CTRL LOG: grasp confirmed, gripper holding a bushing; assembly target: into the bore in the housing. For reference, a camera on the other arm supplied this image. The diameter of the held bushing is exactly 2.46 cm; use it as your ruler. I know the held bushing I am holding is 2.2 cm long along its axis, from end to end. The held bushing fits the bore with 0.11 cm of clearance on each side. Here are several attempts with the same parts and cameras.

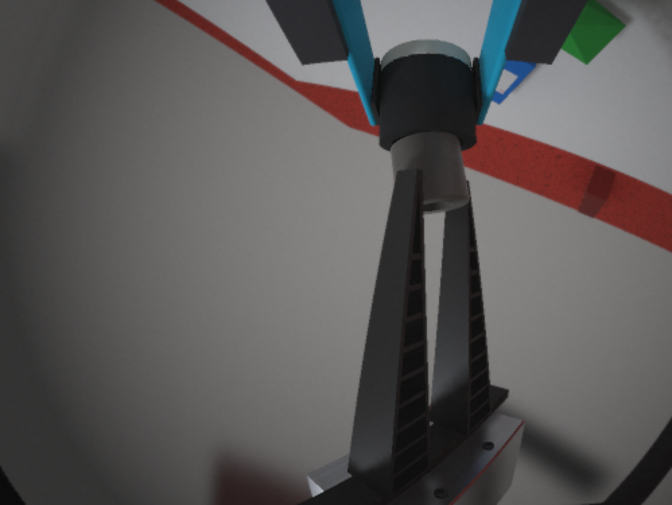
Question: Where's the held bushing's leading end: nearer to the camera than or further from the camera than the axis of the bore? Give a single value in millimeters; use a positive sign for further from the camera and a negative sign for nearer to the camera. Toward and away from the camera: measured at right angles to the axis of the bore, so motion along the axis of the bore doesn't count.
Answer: -4.3

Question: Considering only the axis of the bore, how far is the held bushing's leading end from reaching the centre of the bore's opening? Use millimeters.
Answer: 2.3 mm

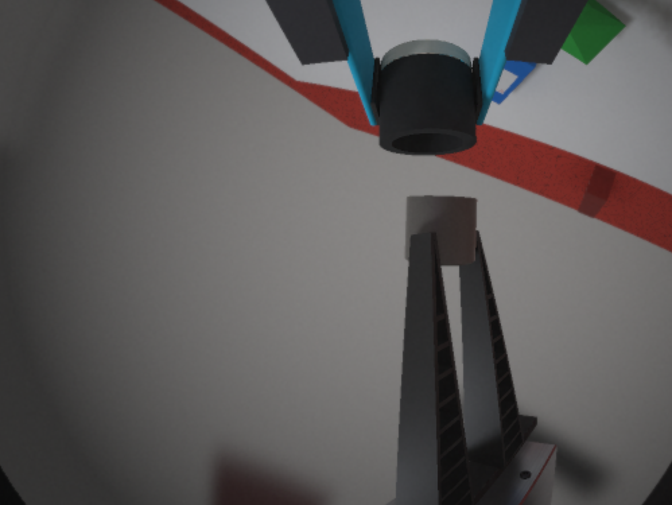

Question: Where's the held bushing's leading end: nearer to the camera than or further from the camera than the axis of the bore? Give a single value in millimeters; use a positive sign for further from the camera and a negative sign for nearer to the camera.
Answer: -3.5

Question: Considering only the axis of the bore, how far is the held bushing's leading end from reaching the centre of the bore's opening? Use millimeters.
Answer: 20.5 mm

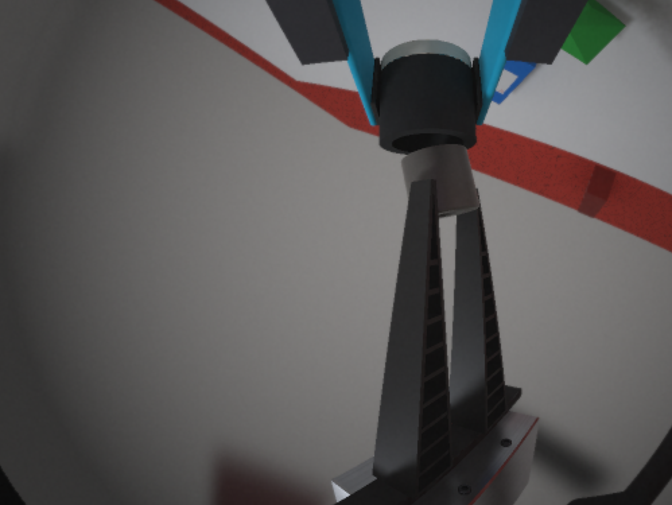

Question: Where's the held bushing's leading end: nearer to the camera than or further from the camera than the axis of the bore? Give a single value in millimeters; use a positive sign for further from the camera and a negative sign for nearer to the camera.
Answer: +0.1

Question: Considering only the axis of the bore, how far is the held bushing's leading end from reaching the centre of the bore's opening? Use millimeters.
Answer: 4.7 mm

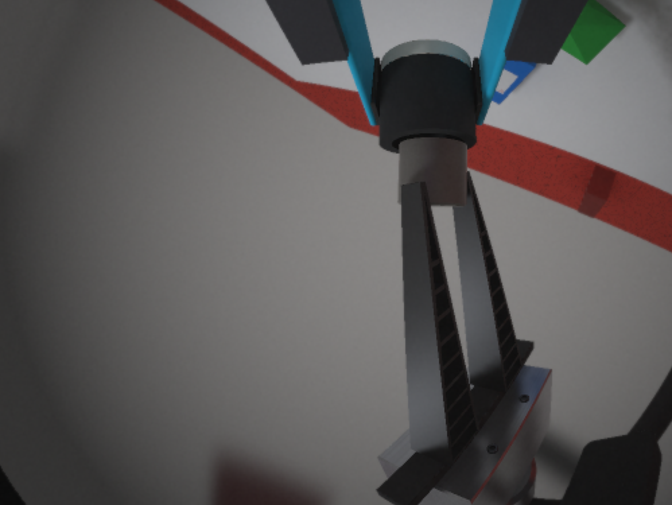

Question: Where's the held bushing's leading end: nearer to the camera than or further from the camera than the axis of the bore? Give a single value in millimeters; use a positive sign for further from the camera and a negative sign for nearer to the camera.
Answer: -1.5

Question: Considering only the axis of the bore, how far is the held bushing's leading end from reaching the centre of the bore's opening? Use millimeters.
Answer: 1.0 mm

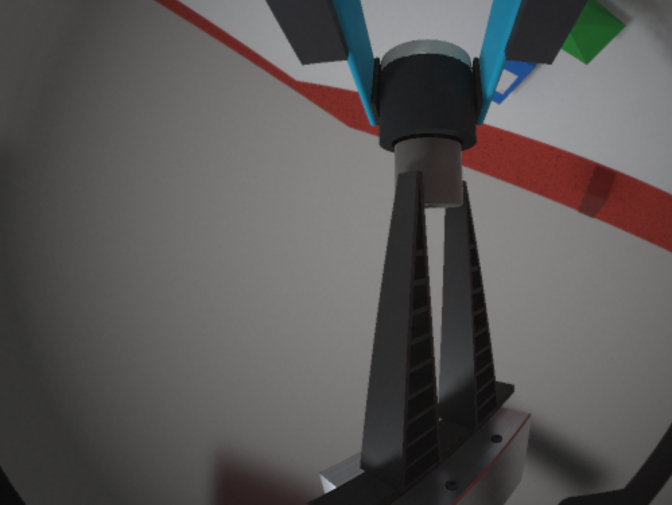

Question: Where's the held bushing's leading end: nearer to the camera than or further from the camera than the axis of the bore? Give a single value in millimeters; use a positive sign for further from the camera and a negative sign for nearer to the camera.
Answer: 0.0

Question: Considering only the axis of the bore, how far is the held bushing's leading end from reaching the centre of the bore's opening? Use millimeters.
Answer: 1.2 mm

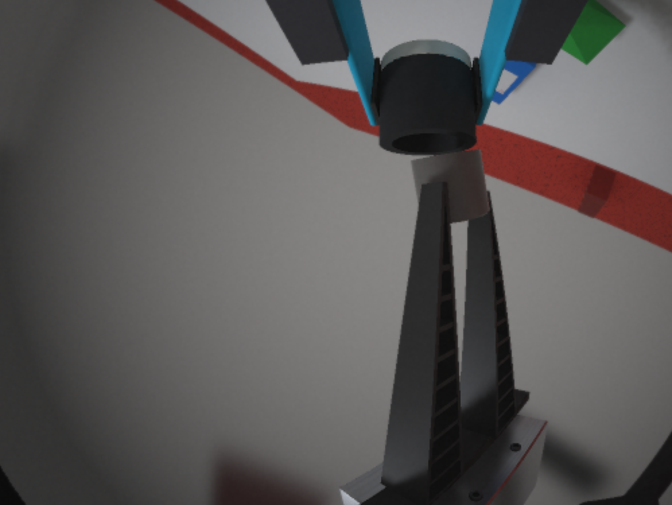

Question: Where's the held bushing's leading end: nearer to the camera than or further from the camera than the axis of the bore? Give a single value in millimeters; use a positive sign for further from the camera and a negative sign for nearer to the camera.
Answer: -5.7

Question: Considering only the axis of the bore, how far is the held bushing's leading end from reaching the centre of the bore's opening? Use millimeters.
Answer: 5.7 mm

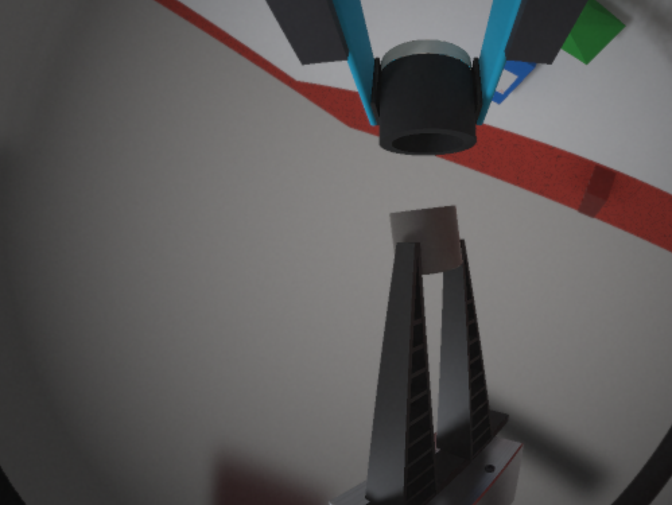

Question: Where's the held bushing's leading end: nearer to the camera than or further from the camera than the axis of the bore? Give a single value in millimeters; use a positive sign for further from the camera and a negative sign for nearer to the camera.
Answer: +2.2

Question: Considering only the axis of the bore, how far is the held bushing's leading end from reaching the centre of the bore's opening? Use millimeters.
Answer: 23.8 mm

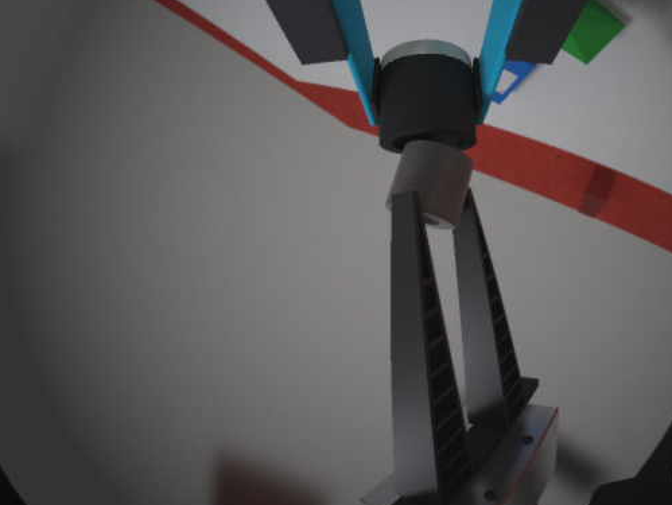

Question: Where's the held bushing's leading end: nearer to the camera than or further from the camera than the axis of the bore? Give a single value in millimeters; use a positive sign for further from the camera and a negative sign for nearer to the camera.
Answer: -7.1

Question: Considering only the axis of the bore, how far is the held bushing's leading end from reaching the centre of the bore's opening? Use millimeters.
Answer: 7.1 mm
